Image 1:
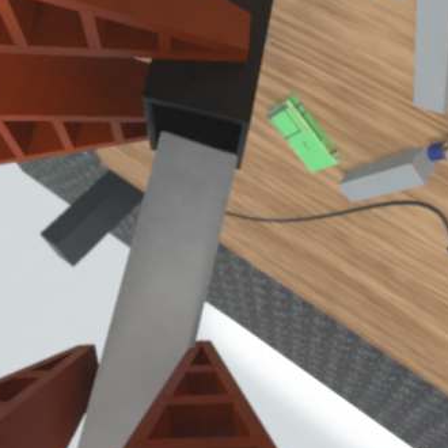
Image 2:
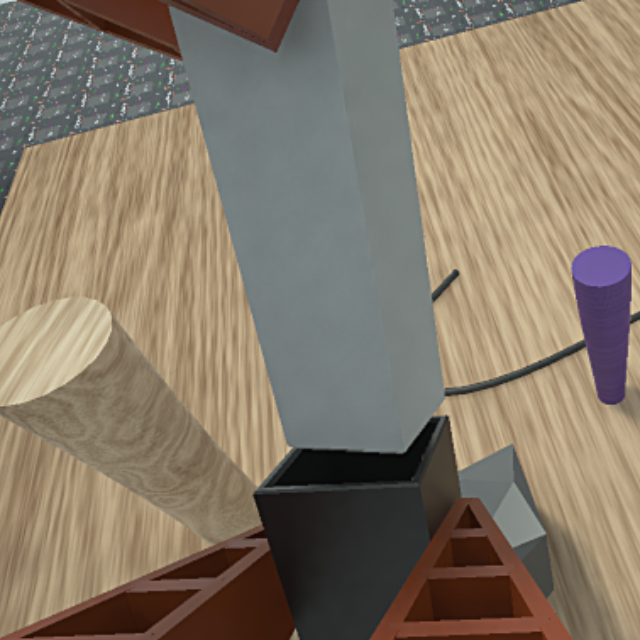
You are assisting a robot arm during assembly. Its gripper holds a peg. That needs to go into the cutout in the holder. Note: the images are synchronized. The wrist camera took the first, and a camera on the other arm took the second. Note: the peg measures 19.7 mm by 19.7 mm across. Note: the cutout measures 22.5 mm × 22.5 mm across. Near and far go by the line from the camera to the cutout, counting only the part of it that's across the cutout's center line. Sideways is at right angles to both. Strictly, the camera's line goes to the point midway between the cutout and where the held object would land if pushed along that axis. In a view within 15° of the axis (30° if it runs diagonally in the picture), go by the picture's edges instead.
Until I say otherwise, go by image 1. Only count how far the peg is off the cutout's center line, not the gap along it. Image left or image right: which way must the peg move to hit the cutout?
Image left
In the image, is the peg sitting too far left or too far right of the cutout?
Right
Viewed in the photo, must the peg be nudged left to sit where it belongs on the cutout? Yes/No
Yes
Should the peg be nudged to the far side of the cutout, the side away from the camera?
No
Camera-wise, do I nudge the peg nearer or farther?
nearer
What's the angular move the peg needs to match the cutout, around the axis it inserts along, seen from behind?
8 degrees counterclockwise
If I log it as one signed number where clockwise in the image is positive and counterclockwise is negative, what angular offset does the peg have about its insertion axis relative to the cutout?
8°
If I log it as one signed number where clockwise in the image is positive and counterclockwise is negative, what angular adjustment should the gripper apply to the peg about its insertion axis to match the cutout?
-8°
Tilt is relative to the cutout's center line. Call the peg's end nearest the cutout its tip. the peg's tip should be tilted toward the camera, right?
no
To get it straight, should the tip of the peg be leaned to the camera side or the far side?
Lean it 2° to the far side.
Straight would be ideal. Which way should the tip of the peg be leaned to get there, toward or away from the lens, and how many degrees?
Away from the lens, 2°
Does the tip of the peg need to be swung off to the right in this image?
No.
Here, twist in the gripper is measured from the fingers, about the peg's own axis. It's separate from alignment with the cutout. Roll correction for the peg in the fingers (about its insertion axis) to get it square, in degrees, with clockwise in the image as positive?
-21°
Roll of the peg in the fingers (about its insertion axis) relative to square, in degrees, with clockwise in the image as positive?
21°
